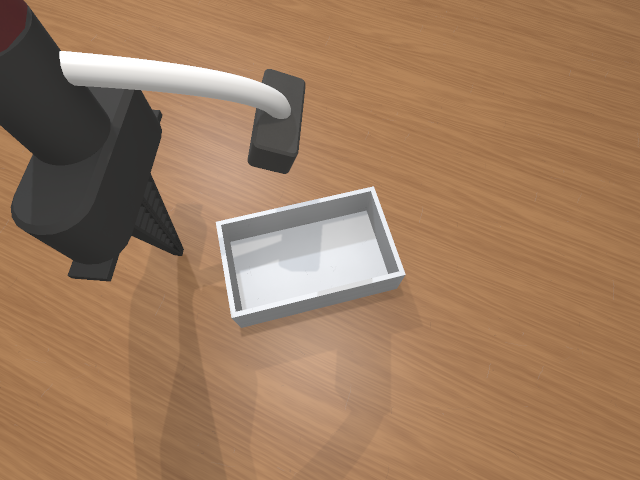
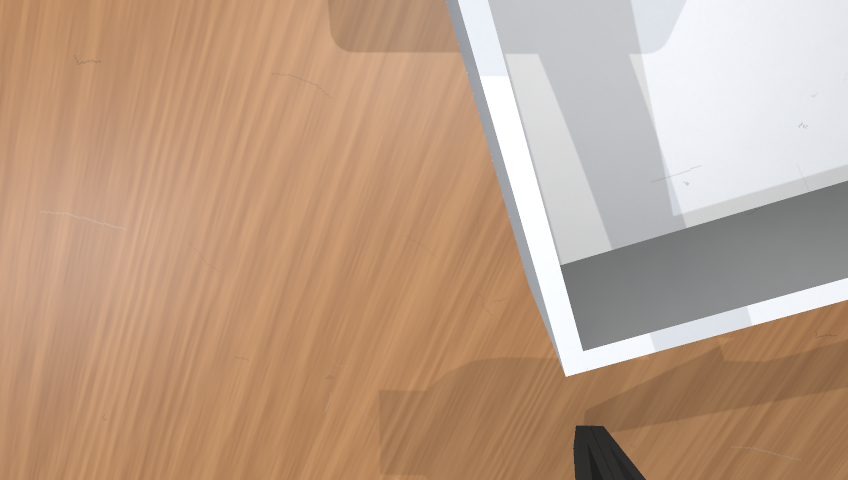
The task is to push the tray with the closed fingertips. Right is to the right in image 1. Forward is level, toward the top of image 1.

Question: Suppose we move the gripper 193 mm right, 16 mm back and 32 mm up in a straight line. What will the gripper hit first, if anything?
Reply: The tray
